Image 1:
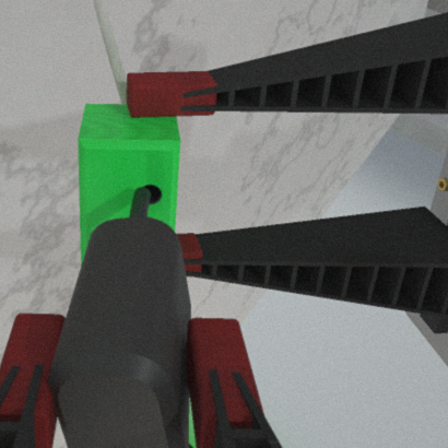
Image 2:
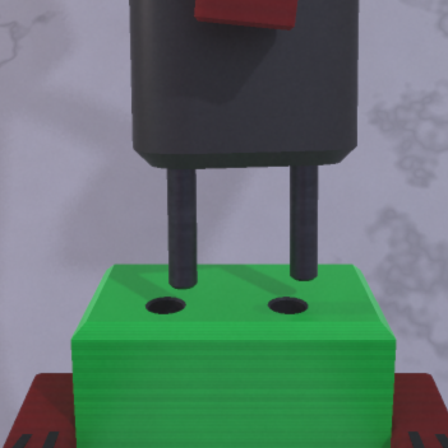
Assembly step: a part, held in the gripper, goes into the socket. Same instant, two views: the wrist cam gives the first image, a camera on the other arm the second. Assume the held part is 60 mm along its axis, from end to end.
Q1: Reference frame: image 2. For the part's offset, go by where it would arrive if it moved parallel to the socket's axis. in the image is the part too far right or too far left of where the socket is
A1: too far right
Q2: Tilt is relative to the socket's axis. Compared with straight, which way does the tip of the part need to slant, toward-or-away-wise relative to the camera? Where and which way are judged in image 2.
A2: Away from the camera
